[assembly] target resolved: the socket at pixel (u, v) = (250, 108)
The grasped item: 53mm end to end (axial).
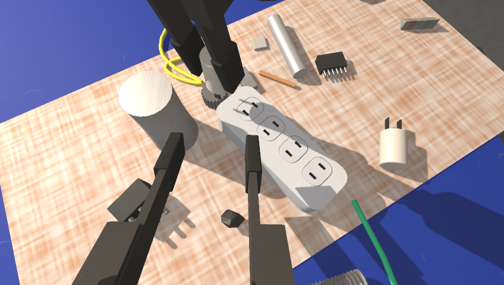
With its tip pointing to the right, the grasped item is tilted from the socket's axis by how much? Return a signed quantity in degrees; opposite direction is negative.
-1.7
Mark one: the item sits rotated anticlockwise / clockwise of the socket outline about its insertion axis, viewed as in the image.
anticlockwise
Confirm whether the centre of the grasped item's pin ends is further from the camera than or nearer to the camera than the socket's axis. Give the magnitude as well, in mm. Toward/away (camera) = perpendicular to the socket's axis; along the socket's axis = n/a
further, 13.7 mm
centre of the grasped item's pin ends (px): (221, 93)
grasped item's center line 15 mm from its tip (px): (220, 84)
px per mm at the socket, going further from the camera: 0.9
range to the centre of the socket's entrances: 24.1 cm
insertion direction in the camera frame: [0.01, 0.35, 0.94]
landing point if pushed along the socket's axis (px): (222, 99)
